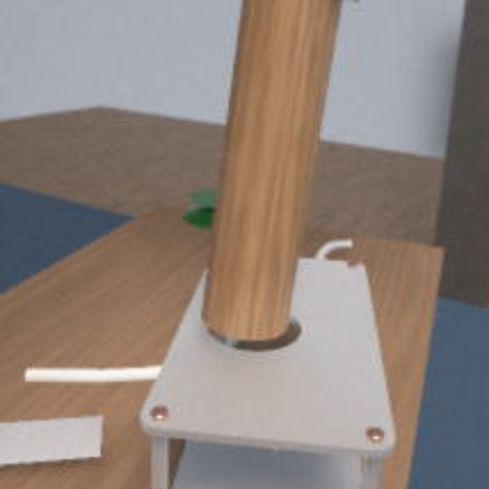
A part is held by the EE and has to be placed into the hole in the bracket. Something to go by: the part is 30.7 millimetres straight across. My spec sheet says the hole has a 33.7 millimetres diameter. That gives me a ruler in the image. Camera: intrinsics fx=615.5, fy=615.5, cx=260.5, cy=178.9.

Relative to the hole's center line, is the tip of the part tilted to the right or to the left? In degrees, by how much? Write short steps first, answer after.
Tip at [244, 318]
50 mm back along its center line: [265, 181]
If it were straight, that would be at [250, 181]
The difference has a component of 14.5 px to the right
At about 3.03 px/mm, that's 14.5 / 3.03 = 4.8 mm
Its top leans asin(4.8 / 50) = 6° that way, so its tip points to the left
Answer: 6° left
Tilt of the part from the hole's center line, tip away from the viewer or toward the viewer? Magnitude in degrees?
1° toward
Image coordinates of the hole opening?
[254, 326]
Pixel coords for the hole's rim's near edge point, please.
[253, 351]
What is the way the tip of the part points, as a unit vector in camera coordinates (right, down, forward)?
[-0.14, 0.96, 0.23]
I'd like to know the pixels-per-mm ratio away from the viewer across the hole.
1.4
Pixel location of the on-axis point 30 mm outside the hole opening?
[258, 248]
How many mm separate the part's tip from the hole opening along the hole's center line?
5.4 mm
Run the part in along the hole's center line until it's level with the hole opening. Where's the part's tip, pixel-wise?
[244, 332]
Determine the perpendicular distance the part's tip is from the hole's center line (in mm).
5.7
